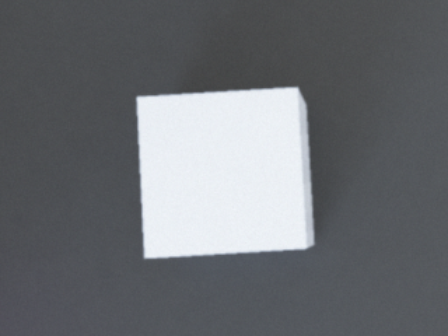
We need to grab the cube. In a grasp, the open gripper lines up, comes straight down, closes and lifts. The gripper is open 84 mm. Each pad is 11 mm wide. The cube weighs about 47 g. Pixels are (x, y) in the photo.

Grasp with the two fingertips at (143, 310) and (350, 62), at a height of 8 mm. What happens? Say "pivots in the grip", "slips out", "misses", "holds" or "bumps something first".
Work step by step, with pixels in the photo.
Way in: clear.
The fingers overlap it by 29 mm from their tips.
Width at the pads: 52 mm
Once gripped, the pads press on it head-on.
Weight: about 47 g
Center of mass: (231, 175), 4 mm horizontally from the middle of where it's gripped
The pads can hold that.
Answer: holds
